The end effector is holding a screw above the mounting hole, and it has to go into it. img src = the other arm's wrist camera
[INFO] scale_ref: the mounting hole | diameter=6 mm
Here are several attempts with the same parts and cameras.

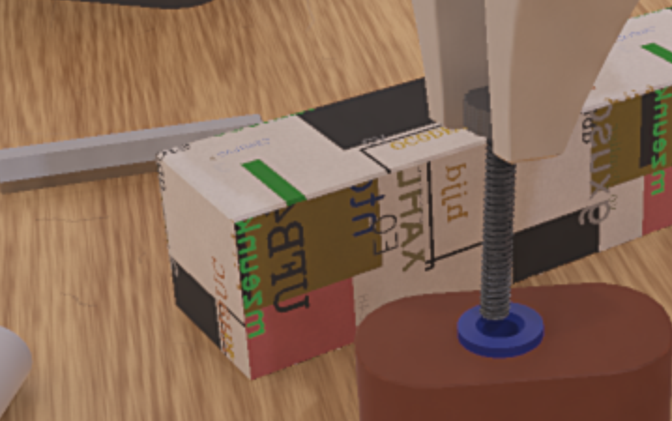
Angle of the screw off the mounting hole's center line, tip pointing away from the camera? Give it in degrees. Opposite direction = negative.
-4
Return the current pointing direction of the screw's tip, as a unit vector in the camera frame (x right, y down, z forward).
[-0.06, 0.89, 0.46]
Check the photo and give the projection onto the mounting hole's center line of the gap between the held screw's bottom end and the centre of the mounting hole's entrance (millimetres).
0.3

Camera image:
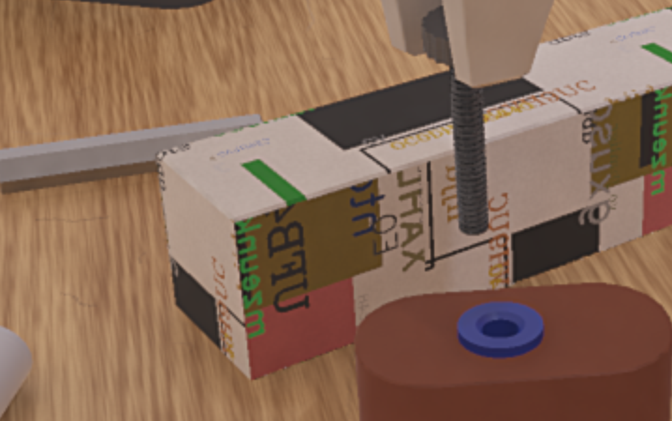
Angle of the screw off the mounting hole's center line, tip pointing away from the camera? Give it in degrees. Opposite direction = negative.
6
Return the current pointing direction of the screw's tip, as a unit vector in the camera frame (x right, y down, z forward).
[0.00, 0.80, 0.60]
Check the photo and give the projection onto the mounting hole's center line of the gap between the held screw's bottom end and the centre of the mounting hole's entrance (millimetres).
14.1

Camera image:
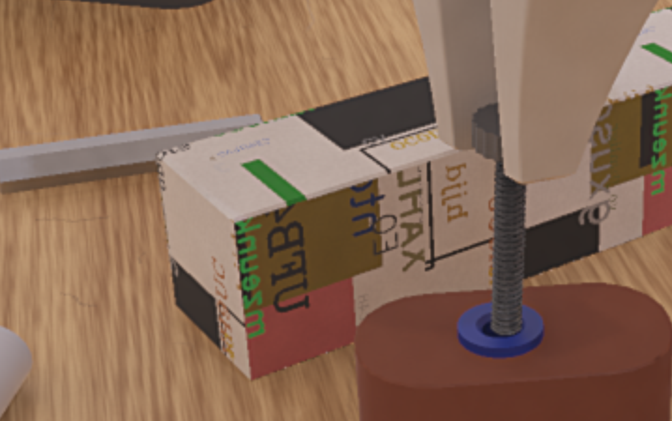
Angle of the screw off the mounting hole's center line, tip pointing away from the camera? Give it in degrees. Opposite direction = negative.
1
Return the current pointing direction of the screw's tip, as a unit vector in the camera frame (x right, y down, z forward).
[-0.05, 0.85, 0.53]
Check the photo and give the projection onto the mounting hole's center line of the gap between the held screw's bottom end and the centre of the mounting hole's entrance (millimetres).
0.2

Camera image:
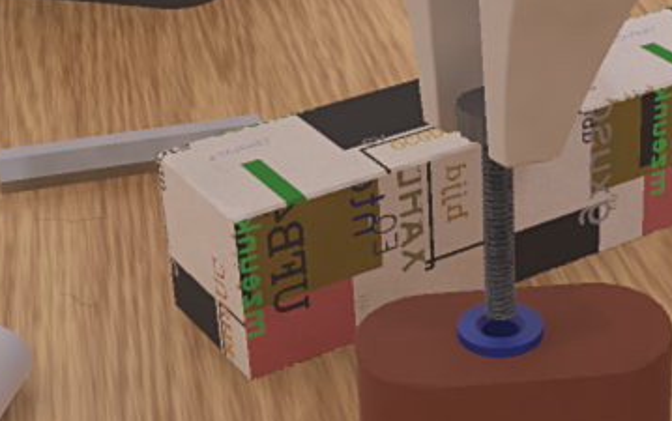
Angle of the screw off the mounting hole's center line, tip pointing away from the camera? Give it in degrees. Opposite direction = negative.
0
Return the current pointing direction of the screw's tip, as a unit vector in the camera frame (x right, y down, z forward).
[-0.02, 0.86, 0.52]
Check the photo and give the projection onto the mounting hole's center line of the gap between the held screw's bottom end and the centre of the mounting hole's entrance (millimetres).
2.2

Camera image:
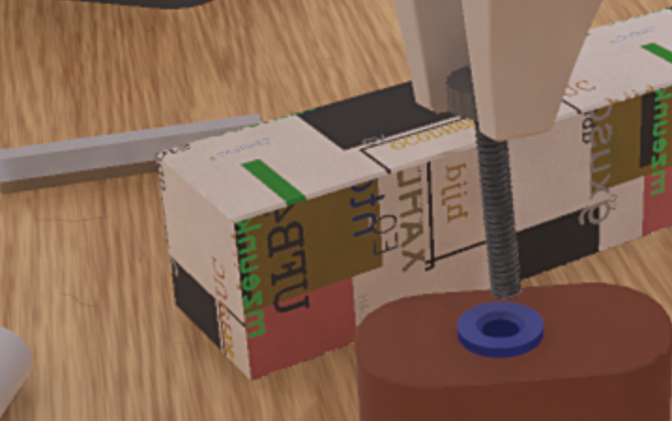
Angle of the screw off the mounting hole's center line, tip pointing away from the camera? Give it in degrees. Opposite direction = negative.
-1
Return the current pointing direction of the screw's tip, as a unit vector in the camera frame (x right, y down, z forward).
[0.05, 0.86, 0.50]
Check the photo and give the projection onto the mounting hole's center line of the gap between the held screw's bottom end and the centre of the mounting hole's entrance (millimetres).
5.4

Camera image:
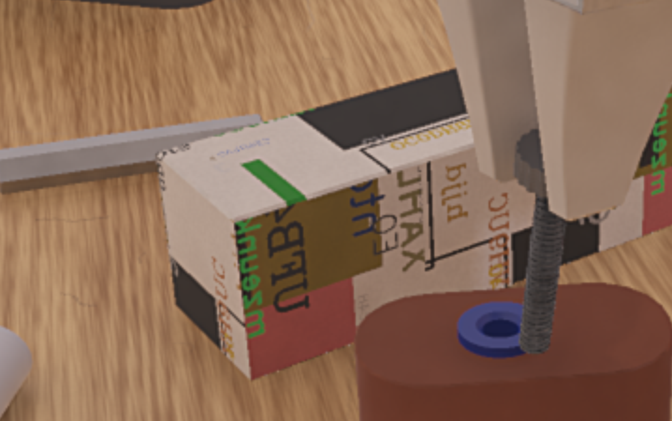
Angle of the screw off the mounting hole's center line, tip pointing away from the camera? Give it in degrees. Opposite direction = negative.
8
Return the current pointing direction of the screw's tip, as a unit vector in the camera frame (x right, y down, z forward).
[-0.12, 0.77, 0.63]
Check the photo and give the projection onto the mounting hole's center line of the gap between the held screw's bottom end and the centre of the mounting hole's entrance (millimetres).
1.7

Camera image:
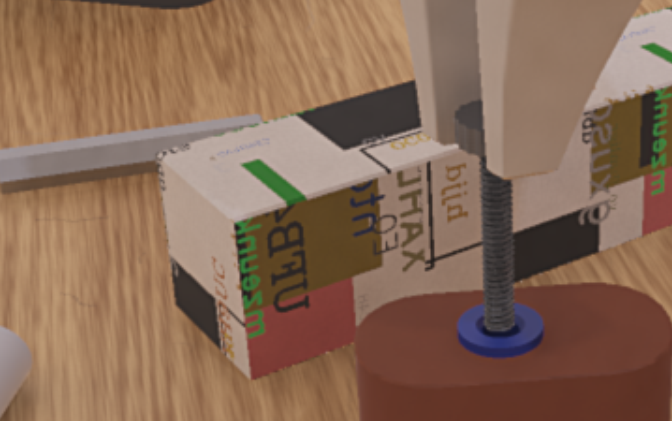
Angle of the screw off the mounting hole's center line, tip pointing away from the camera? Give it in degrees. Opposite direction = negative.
0
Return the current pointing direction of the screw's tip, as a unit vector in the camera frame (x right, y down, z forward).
[-0.01, 0.86, 0.51]
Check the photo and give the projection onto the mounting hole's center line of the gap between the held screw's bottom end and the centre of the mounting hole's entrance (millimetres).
0.2
